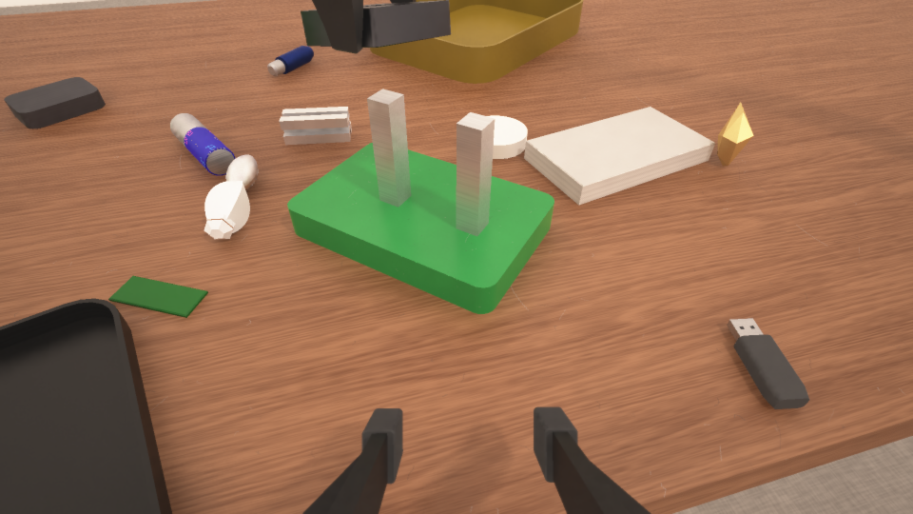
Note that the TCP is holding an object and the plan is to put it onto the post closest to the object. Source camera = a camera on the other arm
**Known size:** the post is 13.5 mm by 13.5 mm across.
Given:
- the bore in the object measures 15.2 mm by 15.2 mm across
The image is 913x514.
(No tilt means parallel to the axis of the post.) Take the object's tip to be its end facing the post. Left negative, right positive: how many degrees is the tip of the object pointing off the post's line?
2°

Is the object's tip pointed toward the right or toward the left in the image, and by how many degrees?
Toward the right, 2°

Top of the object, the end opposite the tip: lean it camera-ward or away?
Camera-ward

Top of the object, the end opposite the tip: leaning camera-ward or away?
Away
